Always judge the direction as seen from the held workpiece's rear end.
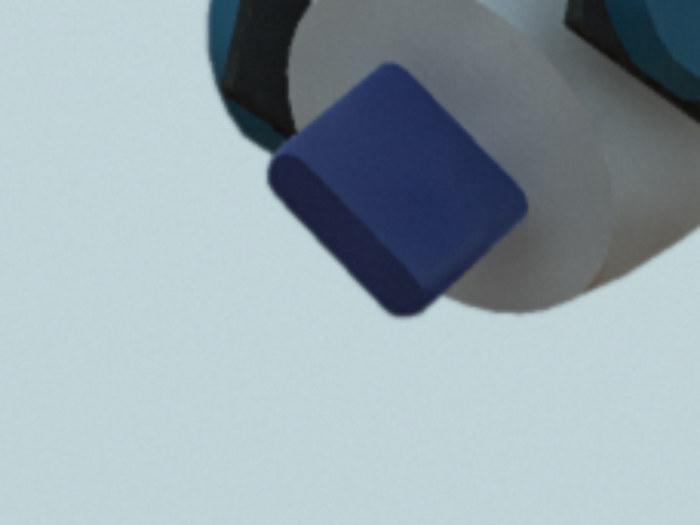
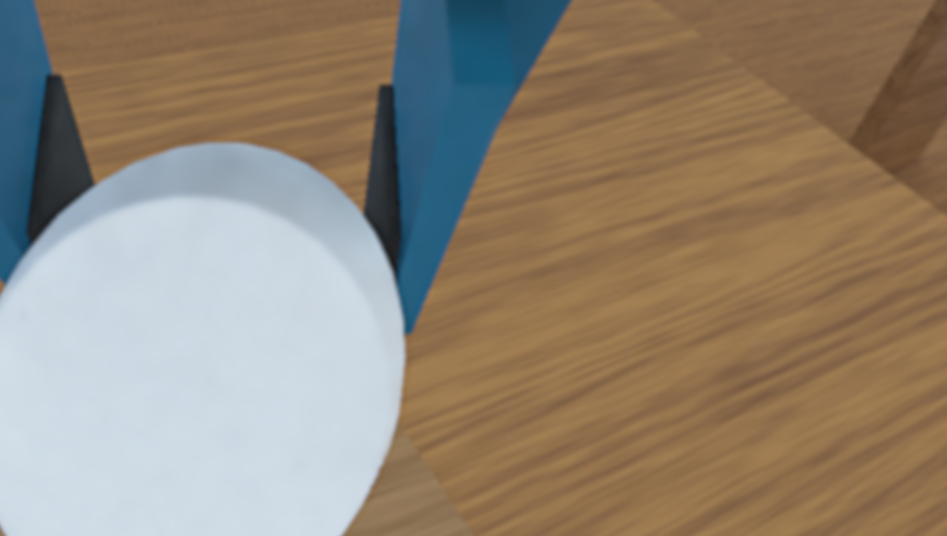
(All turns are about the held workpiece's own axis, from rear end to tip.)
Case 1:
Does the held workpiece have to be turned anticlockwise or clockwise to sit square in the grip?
Anticlockwise
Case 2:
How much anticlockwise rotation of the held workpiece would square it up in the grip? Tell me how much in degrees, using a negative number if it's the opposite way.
28
